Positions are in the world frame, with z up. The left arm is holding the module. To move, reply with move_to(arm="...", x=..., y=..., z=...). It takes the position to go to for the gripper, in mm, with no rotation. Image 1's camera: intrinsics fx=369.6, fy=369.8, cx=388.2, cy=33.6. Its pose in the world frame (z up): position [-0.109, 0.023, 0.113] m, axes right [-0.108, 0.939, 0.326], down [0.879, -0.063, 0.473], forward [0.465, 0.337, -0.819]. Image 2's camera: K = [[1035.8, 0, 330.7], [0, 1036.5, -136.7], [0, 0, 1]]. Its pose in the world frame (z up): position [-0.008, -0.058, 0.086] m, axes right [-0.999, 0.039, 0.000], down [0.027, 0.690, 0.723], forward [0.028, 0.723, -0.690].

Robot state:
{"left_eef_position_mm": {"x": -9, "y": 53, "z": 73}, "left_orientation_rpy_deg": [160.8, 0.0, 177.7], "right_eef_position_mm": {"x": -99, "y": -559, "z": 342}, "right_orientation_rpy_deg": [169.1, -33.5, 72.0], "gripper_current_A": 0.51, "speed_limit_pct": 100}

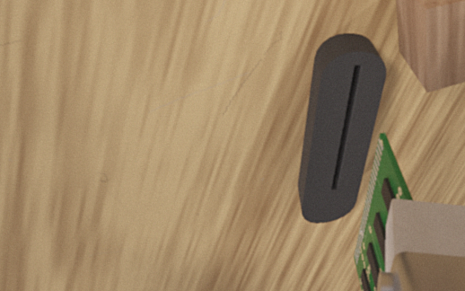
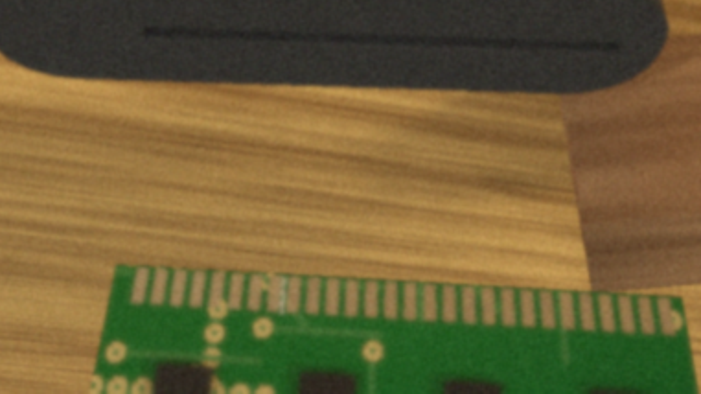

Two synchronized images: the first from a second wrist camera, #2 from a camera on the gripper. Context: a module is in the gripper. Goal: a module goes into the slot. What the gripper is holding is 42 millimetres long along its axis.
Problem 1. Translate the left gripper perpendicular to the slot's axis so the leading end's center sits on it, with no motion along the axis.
move_to(arm="left", x=-9, y=53, z=73)
